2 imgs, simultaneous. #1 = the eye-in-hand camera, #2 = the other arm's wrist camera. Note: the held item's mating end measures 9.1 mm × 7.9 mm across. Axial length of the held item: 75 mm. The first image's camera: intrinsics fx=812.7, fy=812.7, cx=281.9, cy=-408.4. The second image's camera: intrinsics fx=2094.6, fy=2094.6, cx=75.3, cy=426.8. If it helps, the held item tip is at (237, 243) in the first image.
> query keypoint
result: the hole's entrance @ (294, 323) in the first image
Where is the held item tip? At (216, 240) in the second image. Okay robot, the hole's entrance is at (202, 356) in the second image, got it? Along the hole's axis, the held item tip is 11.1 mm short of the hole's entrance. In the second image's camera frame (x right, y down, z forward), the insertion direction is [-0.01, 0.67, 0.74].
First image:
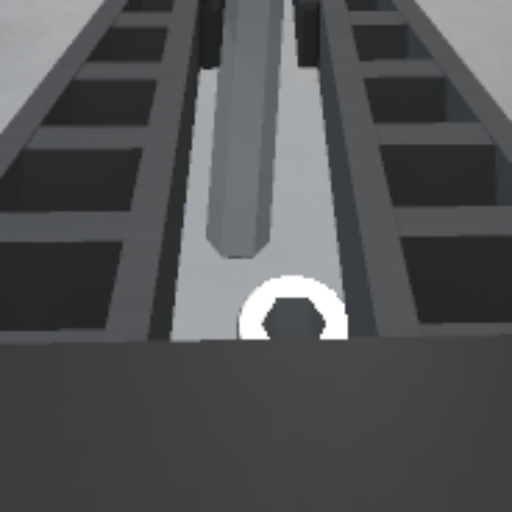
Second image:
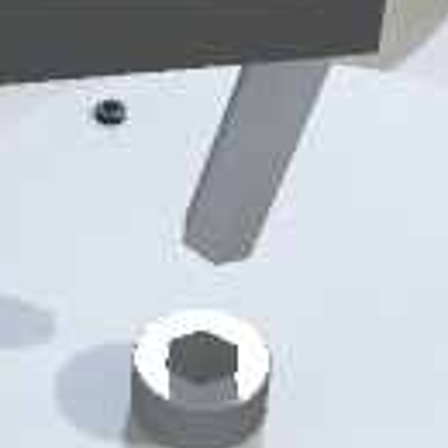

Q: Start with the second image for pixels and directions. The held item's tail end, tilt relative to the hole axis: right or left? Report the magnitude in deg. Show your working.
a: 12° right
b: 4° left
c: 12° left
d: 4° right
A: Tip at (216, 240)
20 mm back along its center line: (265, 116)
If it were straight, that would be at (226, 103)
The difference has a component of 39.5 px right
At about 9.27 px/mm, that's 39.5 / 9.27 = 4.3 mm
Its tail end leans asin(4.3 / 20) = 12° that way, so its tip points left
So: a
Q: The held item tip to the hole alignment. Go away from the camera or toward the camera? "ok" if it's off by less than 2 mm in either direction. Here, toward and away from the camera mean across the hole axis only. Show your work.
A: The second image: tip at (216, 240), hole at (202, 356)
The first image: tip at (237, 243), hole at (294, 323)
Let g be the gap along the axis, d the offset away from the second image's camera, and s the offset to the right in the second image
s ≈ 0.6 mm
In the second image it looks 13.6 mm out along the axis: 0.7 g + 0.72 d = 13.6
In the first image it looks -8.1 mm across the axis (right is positive): -1.0 d - 0.05 s = -8.1
Solving: g = 11.1 mm, d = 8.1 mm
So: toward
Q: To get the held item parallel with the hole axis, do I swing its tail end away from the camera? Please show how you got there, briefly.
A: If it were straight, the held item would be seen about 48° from end-on
It's seen about 45° from end-on
Its tail end leans 48 - 45 = 3° toward the camera, so its tip points away from the camera
So: yes
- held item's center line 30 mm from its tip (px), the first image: (252, 15)
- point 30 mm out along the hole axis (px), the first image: (296, 114)
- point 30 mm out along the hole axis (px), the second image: (216, 159)
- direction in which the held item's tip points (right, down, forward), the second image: [-0.21, 0.60, 0.77]
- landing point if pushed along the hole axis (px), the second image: (210, 308)
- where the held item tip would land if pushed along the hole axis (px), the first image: (236, 320)
